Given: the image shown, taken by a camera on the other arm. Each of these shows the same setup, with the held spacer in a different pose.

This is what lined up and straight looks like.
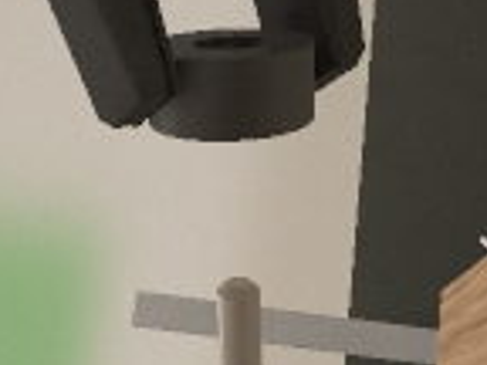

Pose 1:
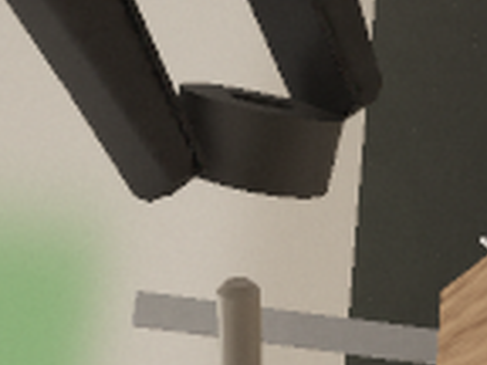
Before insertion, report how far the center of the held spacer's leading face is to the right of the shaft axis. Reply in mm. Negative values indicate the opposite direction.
2
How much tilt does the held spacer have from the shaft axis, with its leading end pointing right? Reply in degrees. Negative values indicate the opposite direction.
-14
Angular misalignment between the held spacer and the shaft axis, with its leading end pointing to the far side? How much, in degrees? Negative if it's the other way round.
-6
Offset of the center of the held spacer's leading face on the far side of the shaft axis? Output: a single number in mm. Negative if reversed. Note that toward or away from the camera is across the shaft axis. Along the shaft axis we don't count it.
-2

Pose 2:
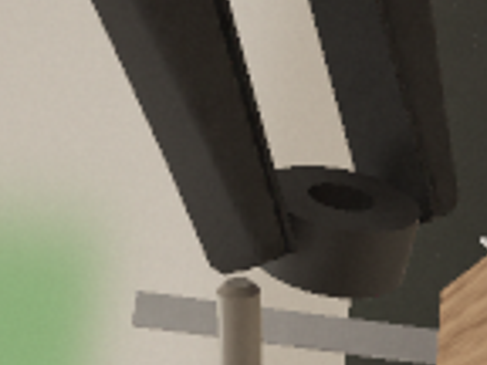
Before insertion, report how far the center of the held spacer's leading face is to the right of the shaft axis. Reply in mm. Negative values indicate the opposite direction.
13
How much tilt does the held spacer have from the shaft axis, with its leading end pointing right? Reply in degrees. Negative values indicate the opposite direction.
-11
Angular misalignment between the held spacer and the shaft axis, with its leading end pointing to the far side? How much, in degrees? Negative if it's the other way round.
4
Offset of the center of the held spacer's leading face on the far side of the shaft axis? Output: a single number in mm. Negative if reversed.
1

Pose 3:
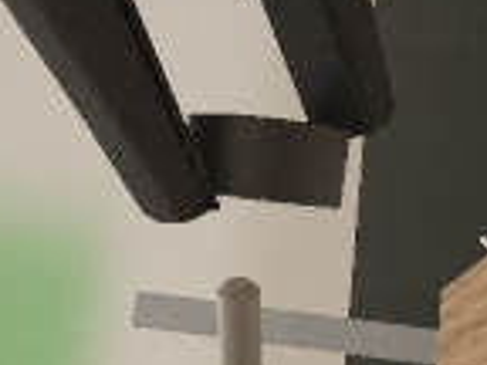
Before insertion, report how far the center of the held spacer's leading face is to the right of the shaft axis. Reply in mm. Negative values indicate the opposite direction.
4
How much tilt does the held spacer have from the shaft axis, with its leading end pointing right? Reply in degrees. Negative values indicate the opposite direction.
-9
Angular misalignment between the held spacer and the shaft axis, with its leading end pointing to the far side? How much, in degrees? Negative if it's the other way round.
-19
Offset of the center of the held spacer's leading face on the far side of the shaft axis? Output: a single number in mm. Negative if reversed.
-1

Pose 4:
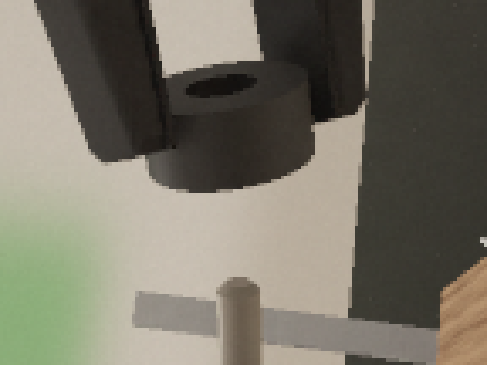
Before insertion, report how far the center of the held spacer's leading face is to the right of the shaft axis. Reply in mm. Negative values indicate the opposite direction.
0
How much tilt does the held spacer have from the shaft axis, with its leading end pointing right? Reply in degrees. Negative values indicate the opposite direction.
6
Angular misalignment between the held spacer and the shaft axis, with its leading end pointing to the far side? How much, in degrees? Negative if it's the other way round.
3
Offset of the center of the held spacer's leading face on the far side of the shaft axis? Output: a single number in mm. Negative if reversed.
-4

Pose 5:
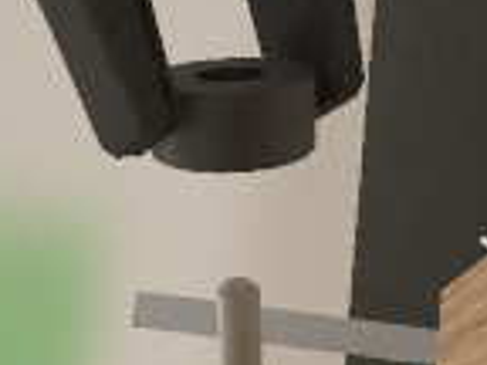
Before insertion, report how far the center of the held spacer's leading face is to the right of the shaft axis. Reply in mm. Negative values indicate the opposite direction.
0
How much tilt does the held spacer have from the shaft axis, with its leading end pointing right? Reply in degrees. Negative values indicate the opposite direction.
0
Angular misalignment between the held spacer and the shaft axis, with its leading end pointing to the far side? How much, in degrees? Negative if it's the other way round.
0
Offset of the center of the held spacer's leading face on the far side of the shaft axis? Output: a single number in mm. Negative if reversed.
0

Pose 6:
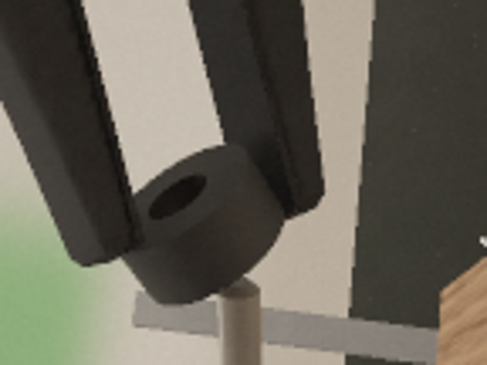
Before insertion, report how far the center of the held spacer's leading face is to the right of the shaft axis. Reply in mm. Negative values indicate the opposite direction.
-3
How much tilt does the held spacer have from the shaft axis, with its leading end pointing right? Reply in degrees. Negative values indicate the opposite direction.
29
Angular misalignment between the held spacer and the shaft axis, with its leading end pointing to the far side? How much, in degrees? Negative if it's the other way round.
9
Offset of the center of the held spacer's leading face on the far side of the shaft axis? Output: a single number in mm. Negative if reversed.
-2

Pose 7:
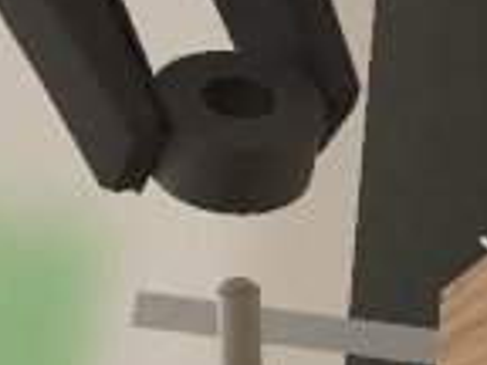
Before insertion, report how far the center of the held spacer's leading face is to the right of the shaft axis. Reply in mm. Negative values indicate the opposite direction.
-1
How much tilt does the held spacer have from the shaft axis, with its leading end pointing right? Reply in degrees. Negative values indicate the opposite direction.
-9
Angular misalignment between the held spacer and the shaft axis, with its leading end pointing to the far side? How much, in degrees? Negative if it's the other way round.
20
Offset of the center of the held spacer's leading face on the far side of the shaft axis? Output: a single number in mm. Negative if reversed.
-4
